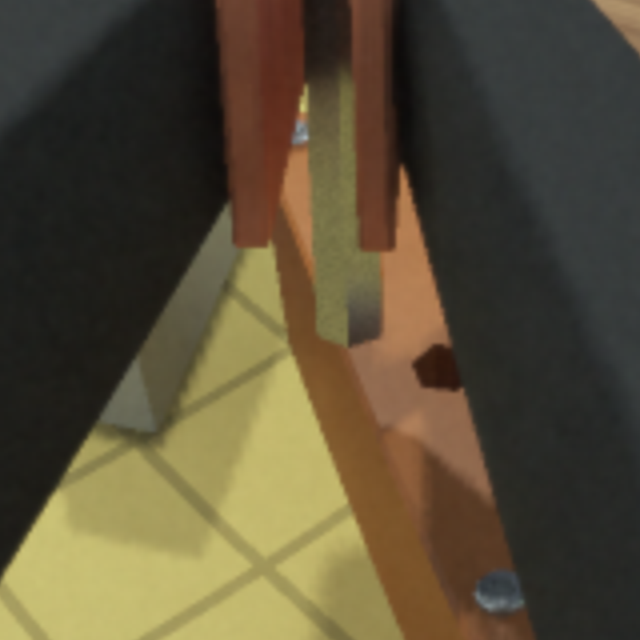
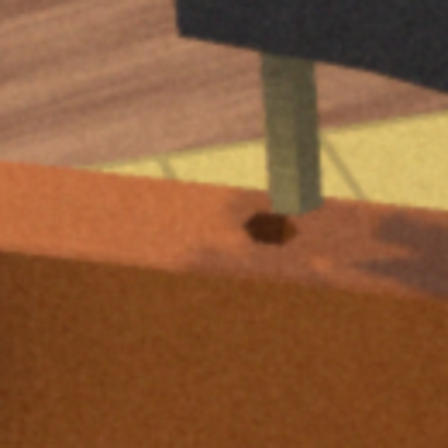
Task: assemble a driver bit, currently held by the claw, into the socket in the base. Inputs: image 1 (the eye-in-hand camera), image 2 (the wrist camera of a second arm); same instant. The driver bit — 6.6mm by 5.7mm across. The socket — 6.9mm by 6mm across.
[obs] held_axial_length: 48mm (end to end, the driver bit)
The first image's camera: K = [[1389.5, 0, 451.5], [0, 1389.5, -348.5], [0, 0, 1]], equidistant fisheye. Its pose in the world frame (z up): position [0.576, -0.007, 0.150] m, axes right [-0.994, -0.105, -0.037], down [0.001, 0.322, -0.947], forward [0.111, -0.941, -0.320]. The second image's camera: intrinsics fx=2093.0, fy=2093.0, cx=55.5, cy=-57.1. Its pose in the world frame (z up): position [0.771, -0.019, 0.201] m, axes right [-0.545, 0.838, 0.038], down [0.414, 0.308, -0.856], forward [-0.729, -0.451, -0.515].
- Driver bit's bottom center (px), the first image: (351, 329)
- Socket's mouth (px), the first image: (445, 367)
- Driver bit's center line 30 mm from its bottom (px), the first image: (340, 29)
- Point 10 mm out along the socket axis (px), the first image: (441, 297)
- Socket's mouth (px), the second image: (270, 228)
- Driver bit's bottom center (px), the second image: (295, 203)
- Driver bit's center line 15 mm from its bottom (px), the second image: (287, 85)
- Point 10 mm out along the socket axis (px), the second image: (278, 160)
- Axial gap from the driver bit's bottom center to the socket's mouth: 11.1 mm
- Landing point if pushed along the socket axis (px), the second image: (286, 280)
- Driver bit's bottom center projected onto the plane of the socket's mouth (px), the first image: (360, 407)
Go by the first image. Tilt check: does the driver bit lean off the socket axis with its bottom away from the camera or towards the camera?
Towards
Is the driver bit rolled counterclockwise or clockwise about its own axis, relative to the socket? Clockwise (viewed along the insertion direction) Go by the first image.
Clockwise
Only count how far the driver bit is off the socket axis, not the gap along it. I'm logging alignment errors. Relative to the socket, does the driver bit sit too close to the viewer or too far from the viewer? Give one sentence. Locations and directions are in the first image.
It sits too close to the viewer.
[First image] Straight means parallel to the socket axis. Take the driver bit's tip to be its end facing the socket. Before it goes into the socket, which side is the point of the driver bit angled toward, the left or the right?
It's angled toward the left.
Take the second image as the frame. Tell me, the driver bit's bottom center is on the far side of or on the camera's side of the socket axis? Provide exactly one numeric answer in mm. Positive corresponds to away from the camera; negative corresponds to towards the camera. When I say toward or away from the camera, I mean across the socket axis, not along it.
-9.1
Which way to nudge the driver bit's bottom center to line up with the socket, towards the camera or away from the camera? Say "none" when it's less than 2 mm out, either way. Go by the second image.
Away
